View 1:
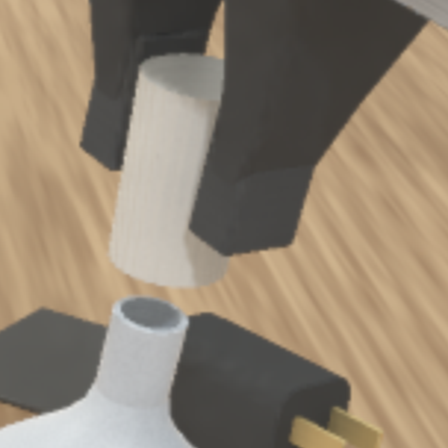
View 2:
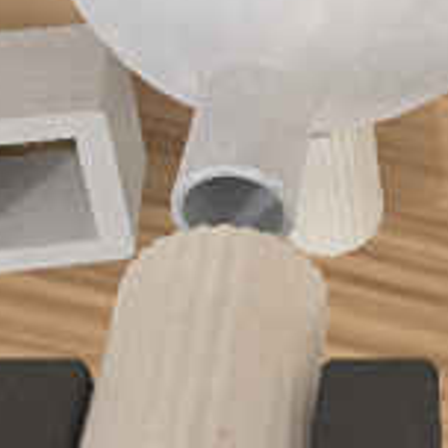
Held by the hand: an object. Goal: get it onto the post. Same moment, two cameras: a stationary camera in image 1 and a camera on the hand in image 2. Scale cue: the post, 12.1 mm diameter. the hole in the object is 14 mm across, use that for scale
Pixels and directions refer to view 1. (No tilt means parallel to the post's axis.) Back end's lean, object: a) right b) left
b

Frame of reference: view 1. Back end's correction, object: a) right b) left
a

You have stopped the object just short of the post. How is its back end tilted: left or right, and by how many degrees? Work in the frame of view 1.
Left, 3°

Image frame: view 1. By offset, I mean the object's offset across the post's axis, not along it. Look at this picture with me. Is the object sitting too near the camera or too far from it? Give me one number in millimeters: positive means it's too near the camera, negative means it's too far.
-1.4 mm

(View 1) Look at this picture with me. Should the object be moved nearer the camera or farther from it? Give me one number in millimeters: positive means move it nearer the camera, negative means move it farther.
+1.4 mm
